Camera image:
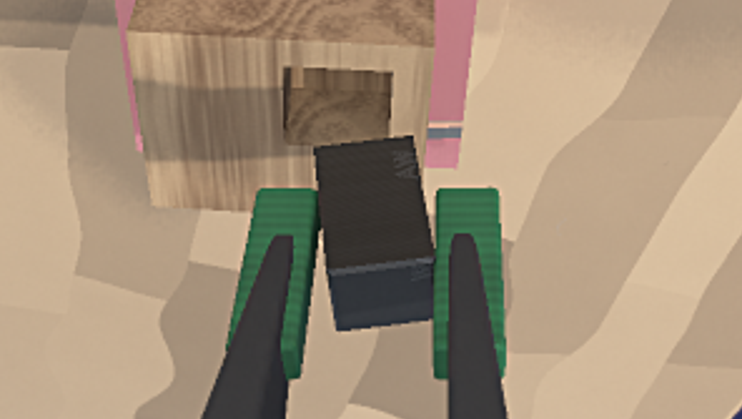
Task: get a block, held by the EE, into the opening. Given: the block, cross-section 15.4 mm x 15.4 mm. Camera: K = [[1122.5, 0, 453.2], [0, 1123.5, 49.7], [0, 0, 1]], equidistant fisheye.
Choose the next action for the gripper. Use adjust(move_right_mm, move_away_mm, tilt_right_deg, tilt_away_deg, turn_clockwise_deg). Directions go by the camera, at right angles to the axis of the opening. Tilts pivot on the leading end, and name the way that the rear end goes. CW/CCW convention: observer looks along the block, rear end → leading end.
adjust(-5.5, -1.6, -9, -1, 5)
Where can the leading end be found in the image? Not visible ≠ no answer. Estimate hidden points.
[366, 171]
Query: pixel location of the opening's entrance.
[336, 109]
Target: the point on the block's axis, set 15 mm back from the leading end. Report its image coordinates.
[376, 245]
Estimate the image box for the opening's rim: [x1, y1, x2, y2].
[281, 65, 393, 150]
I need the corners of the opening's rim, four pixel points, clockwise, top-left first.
[281, 65], [393, 71], [388, 150], [284, 144]
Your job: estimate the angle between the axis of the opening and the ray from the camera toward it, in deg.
44
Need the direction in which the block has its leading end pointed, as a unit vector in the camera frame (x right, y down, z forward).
[-0.16, -0.66, 0.73]
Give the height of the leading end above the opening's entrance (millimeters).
12.0
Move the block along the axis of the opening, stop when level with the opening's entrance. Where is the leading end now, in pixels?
[369, 118]
